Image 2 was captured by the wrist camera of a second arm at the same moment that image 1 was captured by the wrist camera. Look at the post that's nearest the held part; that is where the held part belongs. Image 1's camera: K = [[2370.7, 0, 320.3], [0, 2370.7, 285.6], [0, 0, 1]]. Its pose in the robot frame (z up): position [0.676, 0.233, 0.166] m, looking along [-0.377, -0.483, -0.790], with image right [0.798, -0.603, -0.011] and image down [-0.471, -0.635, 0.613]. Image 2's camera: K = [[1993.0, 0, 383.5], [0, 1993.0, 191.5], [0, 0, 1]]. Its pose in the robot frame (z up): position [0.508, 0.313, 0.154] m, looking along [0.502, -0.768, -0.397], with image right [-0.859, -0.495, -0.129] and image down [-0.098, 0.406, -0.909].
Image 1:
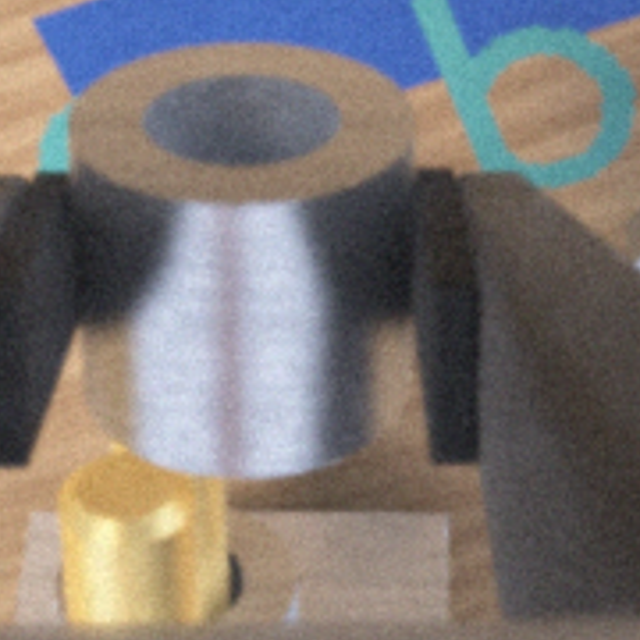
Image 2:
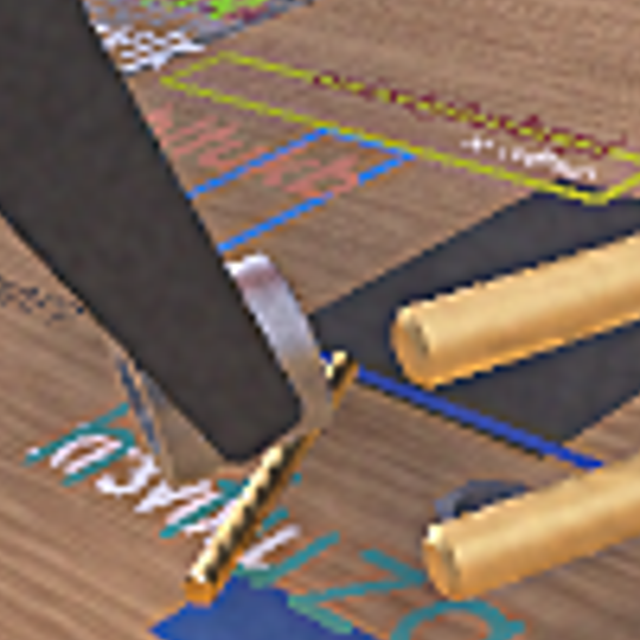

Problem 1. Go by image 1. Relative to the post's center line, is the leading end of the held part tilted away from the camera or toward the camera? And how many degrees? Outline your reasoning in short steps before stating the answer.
If it were straight, the held part would be seen about 50° from end-on
It's seen about 56° from end-on
Its back end leans 56 - 50 = 6° away from the camera, so its leading end points toward the camera
=> toward, 6°
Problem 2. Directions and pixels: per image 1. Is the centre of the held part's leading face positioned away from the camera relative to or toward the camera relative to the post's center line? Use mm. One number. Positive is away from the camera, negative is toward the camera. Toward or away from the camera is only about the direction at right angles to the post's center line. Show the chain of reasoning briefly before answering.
Image 1: leading end at (246,384), post at (125,485)
Image 2: leading end at (294,338), post at (405,351)
Let g be the gap along the axis, d the offset away from image 1's camera, and s the offset to the right in image 1
s ≈ 7.6 mm
In image 1 it looks 5.3 mm out along the axis: 0.74 g + 0.67 d - 0.02 s = 5.3
In image 2 it looks -4.8 mm across the axis (down is positive): 0.91 d - 0.41 s = -4.8
Solving: g = 9.0 mm, d = -1.9 mm
=> -1.9
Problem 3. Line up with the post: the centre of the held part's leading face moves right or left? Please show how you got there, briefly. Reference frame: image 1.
Leading end at (246,384), post at (125,485)
Gap along the axis ≈ 9.1 mm
Pushed straight on, it lands at (250,499)
Its miss has a component of 124.2 px right
Scale that way ≈ 16.4 px/mm
Offset = 124.2 / 16.4 = 7.6 mm
=> left
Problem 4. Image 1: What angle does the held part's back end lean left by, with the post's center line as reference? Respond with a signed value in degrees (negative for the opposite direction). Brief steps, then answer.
Leading end at (246,384)
10 mm back along its center line: (244,237)
If it were straight, that would be at (242,247)
The difference has a component of 2.8 px right
At about 17.82 px/mm, that's 2.8 / 17.82 = 0.2 mm
Its back end leans asin(0.2 / 10) = 1° that way, so its leading end points left
=> -1
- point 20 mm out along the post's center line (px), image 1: (105,222)
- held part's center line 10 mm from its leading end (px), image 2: (206,375)
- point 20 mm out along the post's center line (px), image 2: (221,410)
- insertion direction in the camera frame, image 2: [0.91, -0.27, 0.32]
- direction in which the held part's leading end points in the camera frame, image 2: [0.89, -0.36, 0.27]
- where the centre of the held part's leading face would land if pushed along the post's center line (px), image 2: (374,313)
